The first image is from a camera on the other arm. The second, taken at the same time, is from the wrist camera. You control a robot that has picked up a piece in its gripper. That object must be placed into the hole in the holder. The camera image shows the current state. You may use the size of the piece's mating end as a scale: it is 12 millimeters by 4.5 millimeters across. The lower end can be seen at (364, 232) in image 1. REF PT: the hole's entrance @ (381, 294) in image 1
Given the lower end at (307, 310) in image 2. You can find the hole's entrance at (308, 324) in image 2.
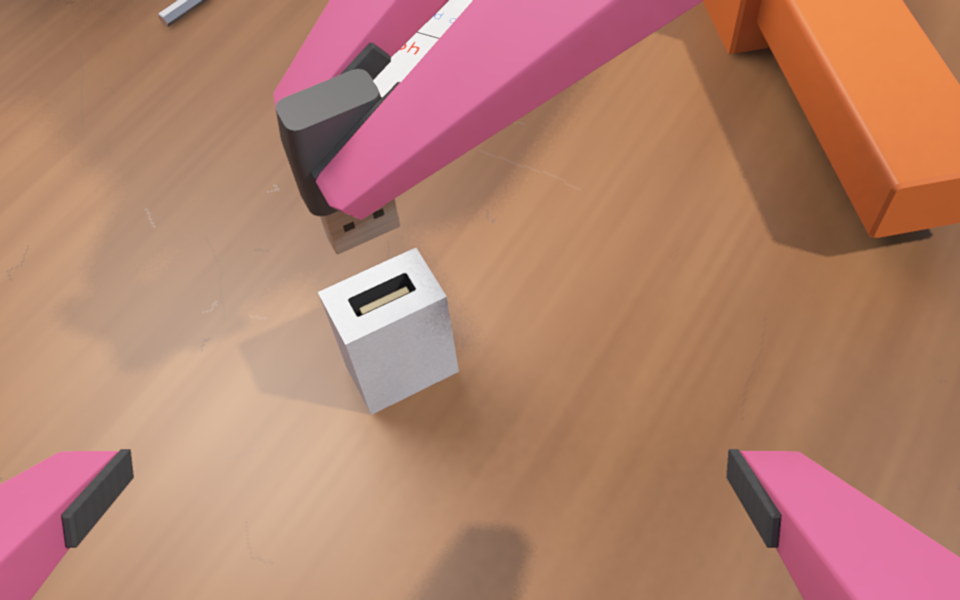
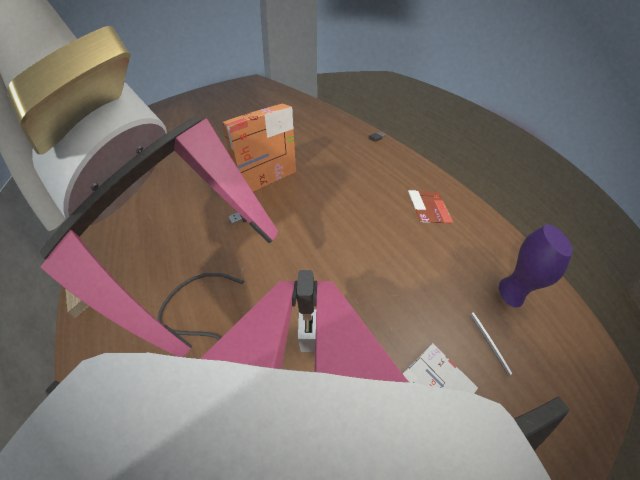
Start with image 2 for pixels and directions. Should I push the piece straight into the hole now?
Yes. It's lined up and straight, so guide it straight in.
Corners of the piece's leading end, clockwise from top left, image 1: (326, 237), (390, 209), (401, 227), (337, 256)
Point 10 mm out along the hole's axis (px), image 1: (373, 263)
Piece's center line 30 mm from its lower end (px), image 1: (328, 102)
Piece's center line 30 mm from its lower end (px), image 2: (305, 283)
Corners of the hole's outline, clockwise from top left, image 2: (305, 315), (312, 315), (312, 333), (304, 333)
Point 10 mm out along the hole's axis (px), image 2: (308, 317)
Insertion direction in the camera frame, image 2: [0.00, 0.67, 0.74]
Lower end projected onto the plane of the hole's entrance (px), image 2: (308, 323)
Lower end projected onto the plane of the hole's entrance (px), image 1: (381, 294)
